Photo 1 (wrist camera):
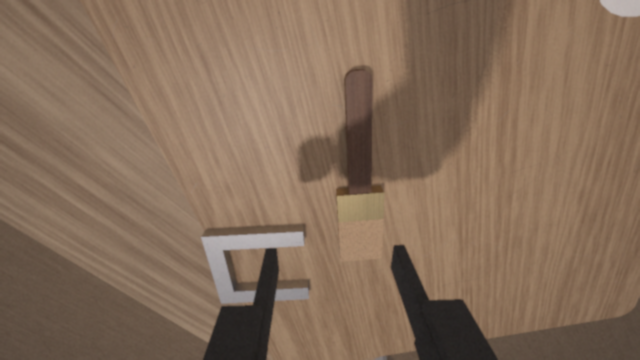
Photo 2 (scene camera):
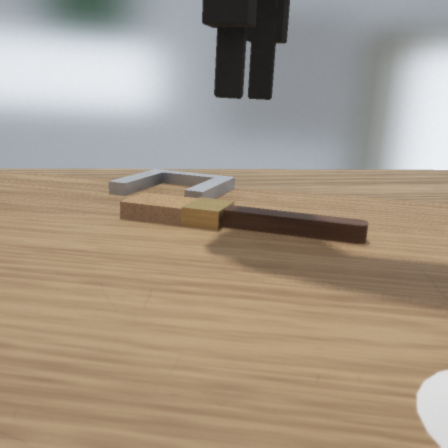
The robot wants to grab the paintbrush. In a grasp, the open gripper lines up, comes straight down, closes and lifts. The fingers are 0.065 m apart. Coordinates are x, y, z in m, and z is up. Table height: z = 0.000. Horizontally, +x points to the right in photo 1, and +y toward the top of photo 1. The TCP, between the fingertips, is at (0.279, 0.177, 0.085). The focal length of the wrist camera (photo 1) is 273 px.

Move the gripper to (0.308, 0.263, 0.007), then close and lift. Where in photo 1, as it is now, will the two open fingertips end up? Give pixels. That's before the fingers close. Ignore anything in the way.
(324, 82) and (417, 80)

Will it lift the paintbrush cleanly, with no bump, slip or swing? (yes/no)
yes

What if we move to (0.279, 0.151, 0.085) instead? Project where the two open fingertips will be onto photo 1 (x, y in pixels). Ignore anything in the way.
(281, 290) and (386, 287)

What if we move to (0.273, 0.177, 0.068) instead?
(271, 239) and (373, 236)
